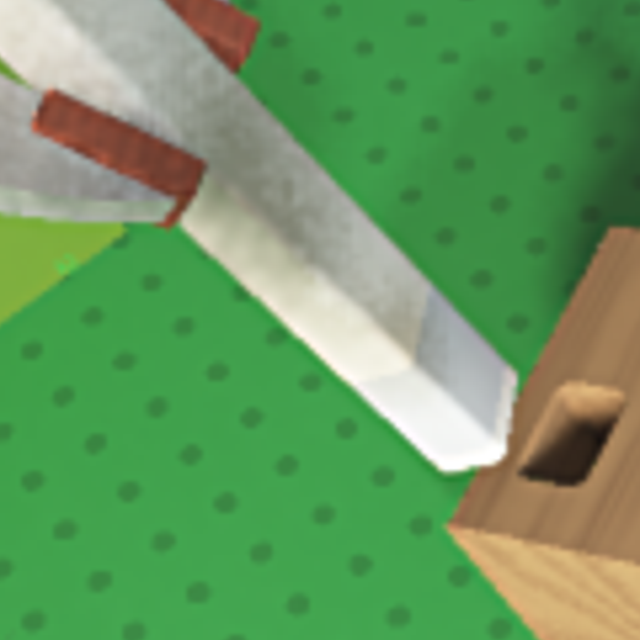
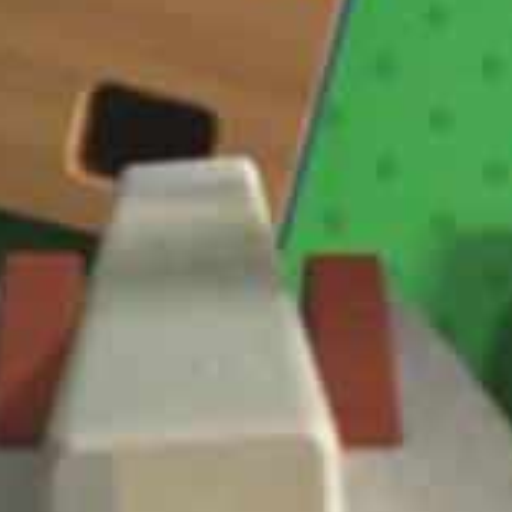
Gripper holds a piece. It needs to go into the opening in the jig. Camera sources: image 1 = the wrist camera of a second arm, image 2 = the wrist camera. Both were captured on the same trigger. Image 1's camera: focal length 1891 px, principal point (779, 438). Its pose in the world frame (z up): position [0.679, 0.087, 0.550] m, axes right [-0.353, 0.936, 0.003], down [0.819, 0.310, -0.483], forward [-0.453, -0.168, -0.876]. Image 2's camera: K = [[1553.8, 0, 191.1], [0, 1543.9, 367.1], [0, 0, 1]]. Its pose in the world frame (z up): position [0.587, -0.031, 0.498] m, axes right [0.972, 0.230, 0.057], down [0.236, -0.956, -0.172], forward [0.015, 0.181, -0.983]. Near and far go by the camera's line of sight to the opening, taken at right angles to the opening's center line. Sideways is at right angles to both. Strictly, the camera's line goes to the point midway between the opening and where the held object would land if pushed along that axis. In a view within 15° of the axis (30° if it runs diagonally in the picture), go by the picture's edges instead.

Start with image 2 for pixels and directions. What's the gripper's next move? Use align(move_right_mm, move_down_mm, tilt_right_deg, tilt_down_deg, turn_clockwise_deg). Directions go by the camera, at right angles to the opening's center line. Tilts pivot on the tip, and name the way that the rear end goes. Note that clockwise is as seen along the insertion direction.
align(-5.3, -6.4, -2, -7, 19)
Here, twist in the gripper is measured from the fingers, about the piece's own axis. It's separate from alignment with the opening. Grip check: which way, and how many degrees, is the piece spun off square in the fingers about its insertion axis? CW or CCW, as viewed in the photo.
CCW 4.4°
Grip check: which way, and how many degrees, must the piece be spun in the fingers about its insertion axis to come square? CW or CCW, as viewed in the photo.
CW 4.4°
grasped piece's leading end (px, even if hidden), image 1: (481, 422)
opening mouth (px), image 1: (571, 434)
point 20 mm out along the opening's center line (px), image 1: (506, 340)
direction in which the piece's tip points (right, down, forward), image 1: [0.41, 0.53, 0.74]
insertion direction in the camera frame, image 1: [0.30, 0.56, 0.77]
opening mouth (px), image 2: (142, 143)
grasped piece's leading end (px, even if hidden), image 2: (189, 208)
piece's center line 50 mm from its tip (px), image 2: (190, 327)
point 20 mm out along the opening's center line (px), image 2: (129, 145)
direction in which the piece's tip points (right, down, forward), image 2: [0.00, -0.27, 0.96]
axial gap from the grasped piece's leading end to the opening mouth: 11 mm
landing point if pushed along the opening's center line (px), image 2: (192, 202)
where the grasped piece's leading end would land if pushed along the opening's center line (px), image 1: (517, 471)
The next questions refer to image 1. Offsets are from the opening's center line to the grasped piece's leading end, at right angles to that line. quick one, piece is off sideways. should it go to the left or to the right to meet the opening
to the right
